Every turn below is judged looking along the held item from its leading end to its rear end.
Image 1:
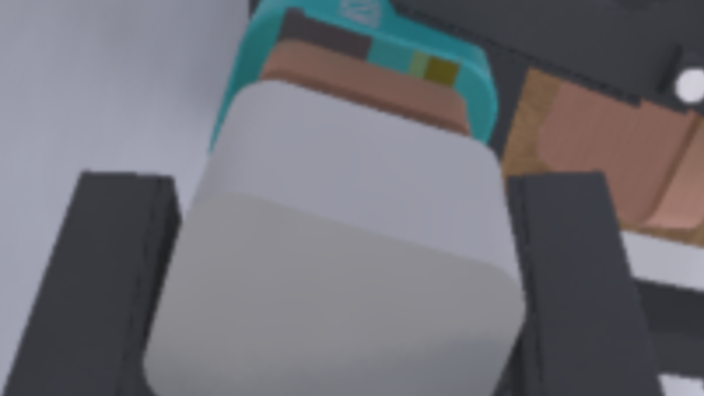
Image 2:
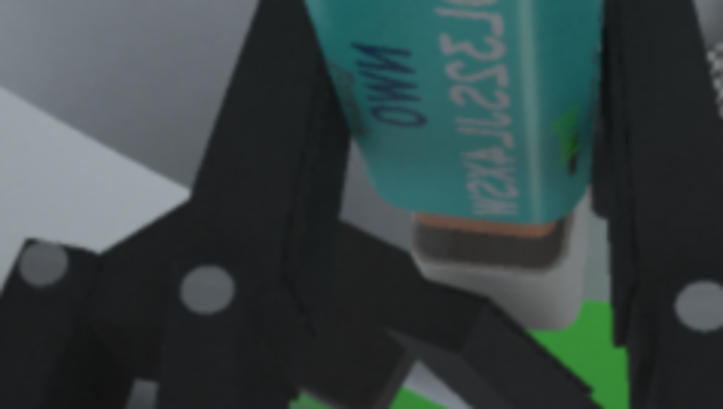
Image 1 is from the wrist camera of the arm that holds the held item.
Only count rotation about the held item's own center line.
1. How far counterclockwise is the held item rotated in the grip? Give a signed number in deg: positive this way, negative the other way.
18
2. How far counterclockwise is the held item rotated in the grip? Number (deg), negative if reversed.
18
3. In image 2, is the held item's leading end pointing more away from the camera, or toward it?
toward
